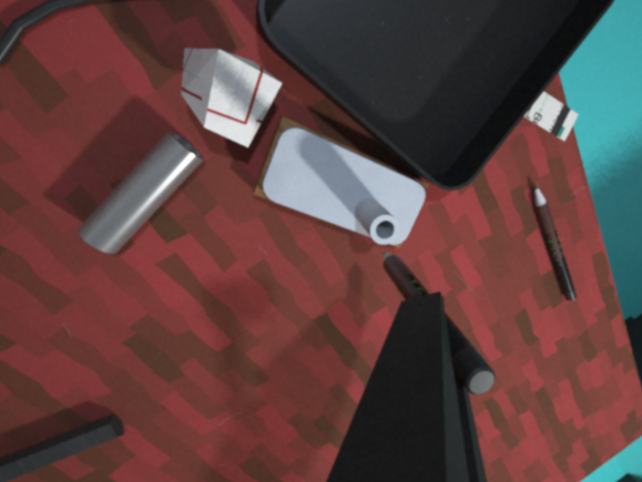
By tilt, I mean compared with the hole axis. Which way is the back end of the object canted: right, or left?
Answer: It's canted left.
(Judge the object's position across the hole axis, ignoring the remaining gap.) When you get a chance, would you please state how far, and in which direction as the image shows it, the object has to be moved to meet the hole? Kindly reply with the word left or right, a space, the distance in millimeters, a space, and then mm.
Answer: right 5.5 mm
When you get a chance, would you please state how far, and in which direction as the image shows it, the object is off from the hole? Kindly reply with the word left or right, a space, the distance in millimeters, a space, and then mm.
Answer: left 5.5 mm
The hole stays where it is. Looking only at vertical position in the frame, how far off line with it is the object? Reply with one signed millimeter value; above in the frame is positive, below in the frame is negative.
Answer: -8.0 mm
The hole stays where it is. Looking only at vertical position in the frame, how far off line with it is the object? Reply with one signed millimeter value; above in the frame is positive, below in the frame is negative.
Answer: -8.0 mm
